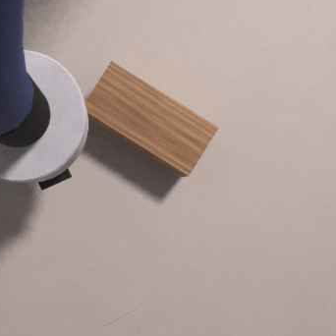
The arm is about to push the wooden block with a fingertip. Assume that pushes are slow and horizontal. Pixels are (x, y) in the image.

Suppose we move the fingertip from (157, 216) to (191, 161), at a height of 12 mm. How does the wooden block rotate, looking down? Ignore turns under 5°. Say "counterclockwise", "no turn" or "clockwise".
counterclockwise
